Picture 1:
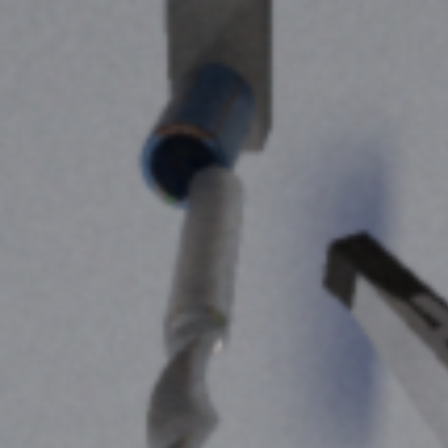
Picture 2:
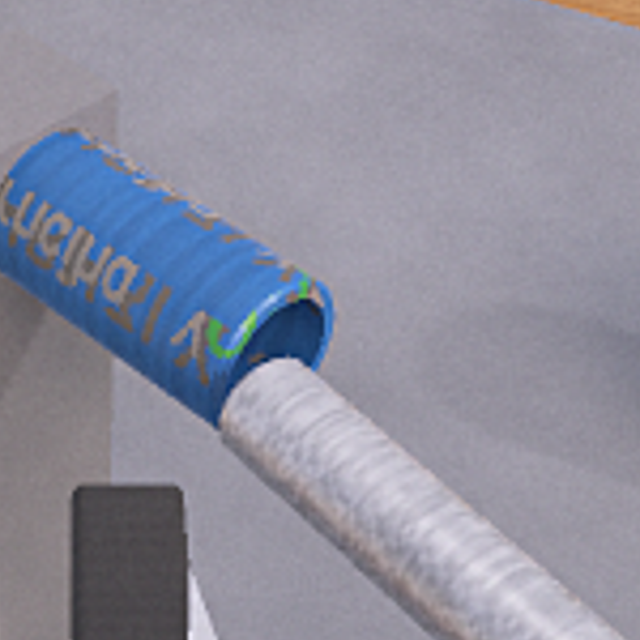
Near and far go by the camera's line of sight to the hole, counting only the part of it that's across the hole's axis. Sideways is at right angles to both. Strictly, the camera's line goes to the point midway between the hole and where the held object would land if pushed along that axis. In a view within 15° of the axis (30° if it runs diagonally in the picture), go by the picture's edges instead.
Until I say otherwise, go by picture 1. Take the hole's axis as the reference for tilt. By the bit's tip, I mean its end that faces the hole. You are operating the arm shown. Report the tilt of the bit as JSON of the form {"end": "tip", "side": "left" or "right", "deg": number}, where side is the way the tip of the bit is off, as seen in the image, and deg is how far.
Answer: {"end": "tip", "side": "left", "deg": 6}
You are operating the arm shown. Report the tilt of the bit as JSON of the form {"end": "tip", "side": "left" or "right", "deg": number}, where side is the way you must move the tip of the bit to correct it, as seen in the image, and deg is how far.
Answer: {"end": "tip", "side": "right", "deg": 6}
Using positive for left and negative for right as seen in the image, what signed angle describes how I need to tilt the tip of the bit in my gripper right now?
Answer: -6°
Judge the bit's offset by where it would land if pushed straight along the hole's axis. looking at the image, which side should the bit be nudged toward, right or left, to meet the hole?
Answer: left
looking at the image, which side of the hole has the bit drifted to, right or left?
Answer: right
